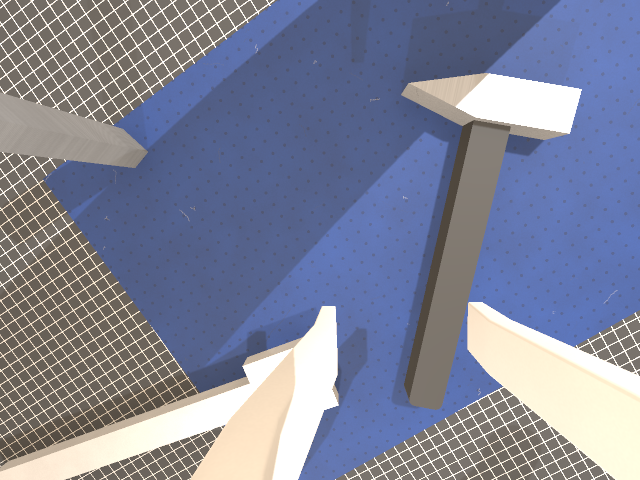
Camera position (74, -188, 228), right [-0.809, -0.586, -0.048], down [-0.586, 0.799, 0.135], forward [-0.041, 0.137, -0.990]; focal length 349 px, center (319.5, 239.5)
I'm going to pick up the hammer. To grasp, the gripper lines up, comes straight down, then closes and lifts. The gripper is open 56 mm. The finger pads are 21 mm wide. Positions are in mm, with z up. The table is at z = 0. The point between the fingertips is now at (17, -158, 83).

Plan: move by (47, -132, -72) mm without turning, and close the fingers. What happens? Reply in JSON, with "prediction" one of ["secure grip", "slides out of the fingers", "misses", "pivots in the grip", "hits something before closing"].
{"prediction": "misses"}

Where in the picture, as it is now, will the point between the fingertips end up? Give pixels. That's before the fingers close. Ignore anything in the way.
(454, 59)

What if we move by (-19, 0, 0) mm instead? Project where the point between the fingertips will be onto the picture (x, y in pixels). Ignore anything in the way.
(436, 353)

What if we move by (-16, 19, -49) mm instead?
(388, 336)
